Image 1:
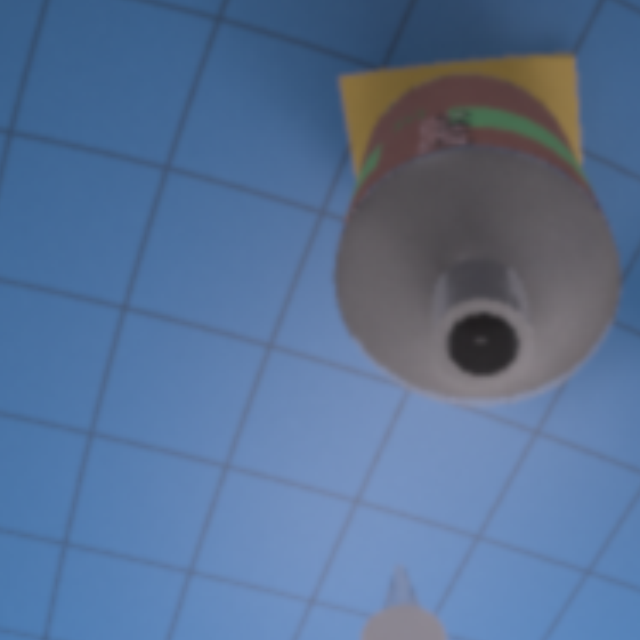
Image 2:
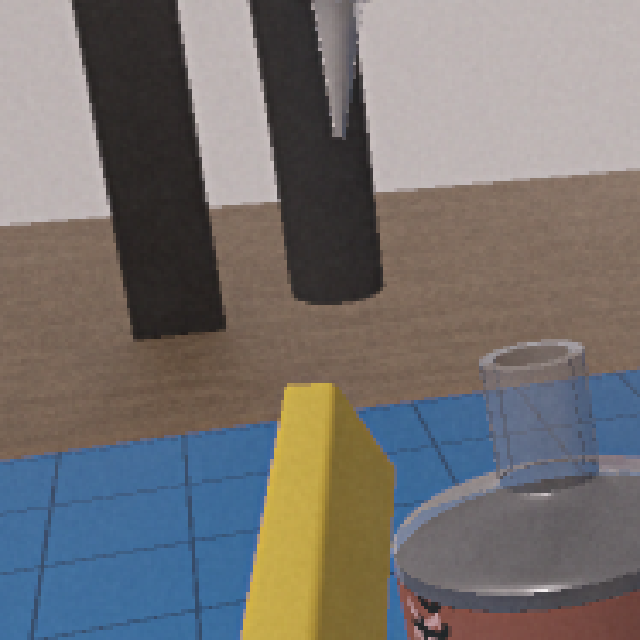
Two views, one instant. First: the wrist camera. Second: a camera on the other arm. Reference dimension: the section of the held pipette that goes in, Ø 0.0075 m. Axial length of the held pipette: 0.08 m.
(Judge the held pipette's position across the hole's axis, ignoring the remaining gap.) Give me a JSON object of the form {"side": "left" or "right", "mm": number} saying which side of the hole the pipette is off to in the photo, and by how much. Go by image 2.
{"side": "left", "mm": 23.8}

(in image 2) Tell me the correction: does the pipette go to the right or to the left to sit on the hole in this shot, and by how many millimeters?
To the right, 23.8 millimeters

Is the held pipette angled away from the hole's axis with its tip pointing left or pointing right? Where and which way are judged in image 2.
left

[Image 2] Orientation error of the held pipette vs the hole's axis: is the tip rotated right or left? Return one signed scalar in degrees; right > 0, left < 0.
-10
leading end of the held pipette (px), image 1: (399, 568)
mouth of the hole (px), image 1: (482, 344)
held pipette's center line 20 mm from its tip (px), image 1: (403, 638)
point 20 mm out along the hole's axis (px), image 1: (486, 398)
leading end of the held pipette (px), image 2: (339, 137)
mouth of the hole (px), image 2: (531, 355)
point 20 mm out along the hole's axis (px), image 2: (513, 233)
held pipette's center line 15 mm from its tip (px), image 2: (338, 33)
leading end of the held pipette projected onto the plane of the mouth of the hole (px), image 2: (385, 378)
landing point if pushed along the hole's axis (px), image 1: (407, 441)

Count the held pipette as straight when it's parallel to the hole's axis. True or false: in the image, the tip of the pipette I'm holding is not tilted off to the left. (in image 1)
False

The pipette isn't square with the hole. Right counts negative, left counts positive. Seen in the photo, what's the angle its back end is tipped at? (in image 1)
-4°

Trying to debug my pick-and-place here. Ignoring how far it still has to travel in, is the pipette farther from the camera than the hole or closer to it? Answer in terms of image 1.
Farther

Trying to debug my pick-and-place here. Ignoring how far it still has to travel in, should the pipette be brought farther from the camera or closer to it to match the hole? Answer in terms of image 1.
Closer
